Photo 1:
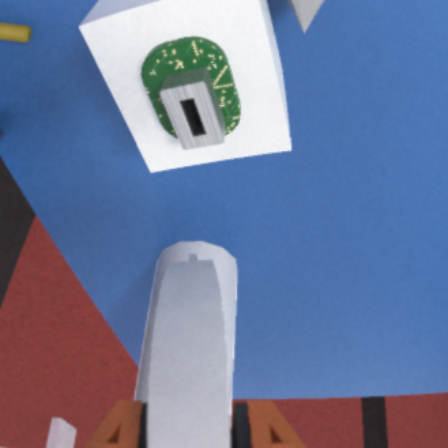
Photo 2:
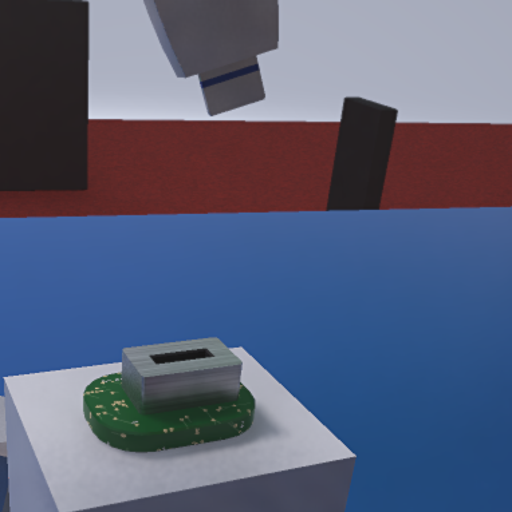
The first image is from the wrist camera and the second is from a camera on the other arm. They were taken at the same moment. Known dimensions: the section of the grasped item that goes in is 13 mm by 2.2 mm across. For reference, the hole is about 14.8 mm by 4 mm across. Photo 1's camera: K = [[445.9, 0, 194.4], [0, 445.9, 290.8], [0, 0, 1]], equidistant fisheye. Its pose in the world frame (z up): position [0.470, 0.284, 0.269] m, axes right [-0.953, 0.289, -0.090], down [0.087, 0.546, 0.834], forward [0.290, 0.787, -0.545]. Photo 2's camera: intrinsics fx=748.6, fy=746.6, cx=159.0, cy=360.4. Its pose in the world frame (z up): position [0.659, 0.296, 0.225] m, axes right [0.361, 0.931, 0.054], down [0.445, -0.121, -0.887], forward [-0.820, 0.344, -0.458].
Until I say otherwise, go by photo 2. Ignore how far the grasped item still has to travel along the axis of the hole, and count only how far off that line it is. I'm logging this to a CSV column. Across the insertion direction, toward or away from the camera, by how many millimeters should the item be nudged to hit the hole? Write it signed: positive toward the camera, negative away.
7.1
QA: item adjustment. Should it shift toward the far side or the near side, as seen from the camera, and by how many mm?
Near side, 7.1 mm
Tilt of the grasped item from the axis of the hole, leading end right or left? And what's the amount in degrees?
20° right
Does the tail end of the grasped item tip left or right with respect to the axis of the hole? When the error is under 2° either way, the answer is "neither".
left
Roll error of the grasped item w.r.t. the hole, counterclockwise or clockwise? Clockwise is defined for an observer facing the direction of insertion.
clockwise
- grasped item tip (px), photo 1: (194, 272)
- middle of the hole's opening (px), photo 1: (193, 117)
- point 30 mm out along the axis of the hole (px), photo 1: (183, 174)
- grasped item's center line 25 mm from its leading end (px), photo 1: (194, 337)
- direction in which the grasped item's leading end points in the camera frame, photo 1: [0.00, -0.61, 0.79]
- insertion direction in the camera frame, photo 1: [0.09, -0.83, 0.55]
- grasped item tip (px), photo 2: (237, 107)
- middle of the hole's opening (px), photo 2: (182, 356)
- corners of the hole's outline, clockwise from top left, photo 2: (151, 356), (205, 349), (212, 356), (157, 363)
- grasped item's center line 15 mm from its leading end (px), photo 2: (220, 36)
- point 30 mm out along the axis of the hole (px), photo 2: (190, 240)
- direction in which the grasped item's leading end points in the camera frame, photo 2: [0.28, 0.88, 0.39]
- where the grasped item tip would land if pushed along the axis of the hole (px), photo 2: (213, 346)
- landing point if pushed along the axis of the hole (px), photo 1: (209, 138)
